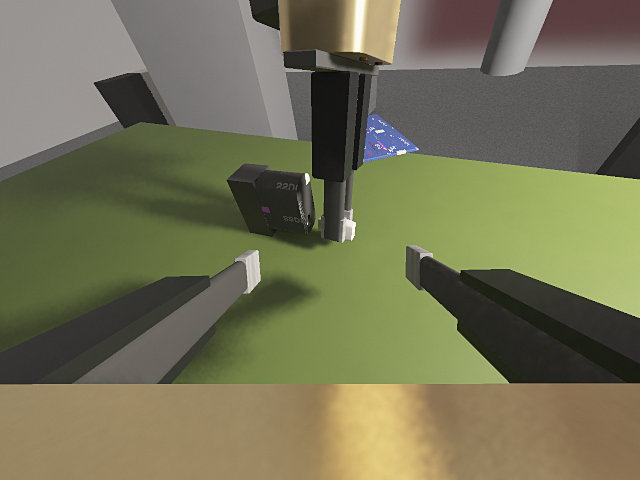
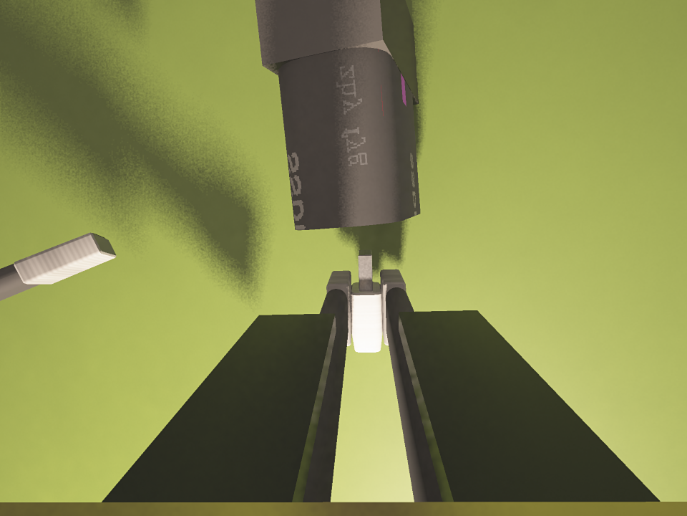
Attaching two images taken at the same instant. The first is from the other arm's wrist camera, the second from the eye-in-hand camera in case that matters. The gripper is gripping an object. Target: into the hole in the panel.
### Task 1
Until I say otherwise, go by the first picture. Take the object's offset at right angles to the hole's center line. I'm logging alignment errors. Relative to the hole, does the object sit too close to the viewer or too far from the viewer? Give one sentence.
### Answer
It sits too close to the viewer.

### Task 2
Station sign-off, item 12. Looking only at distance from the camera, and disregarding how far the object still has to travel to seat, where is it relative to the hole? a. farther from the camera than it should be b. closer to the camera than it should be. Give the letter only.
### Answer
b

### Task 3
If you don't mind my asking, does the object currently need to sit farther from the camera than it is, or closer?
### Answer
farther

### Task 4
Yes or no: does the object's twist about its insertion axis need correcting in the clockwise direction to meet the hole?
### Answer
No

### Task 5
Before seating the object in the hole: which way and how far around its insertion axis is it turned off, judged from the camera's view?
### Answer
clockwise 14°

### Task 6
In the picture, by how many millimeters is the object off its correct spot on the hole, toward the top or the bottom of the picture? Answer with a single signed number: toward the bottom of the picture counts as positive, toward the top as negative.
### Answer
+2 mm

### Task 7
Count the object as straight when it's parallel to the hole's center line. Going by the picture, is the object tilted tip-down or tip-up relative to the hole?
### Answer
tip-up

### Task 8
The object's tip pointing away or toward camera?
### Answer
away
